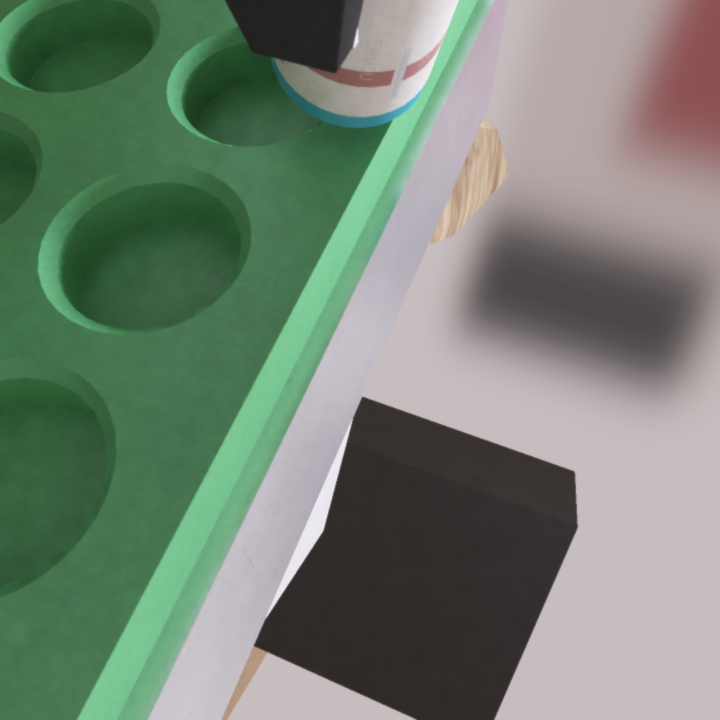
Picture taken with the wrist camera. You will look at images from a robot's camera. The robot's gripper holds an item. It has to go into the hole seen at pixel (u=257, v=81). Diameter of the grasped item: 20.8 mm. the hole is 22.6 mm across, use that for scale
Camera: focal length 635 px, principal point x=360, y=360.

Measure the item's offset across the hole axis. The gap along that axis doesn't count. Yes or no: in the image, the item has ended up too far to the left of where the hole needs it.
No
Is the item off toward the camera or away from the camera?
toward the camera
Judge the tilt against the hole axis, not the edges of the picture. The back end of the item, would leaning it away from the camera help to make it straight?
Yes
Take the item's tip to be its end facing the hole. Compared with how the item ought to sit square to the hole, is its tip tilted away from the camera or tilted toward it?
Away from the camera
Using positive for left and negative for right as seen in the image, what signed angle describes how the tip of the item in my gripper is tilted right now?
7.2°
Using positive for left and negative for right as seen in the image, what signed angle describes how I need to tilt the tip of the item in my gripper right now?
-7.2°
